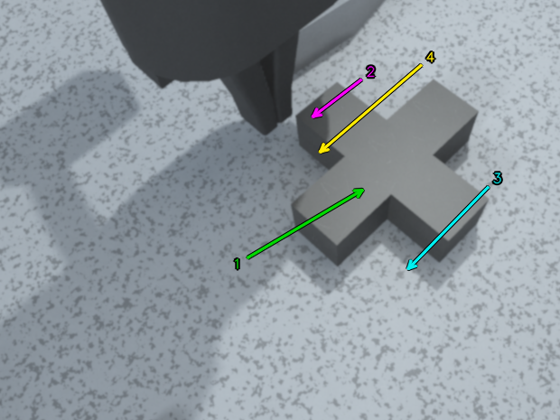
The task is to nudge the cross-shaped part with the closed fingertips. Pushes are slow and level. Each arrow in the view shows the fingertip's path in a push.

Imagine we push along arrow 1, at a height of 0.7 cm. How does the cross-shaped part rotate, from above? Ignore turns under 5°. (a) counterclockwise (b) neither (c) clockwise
b
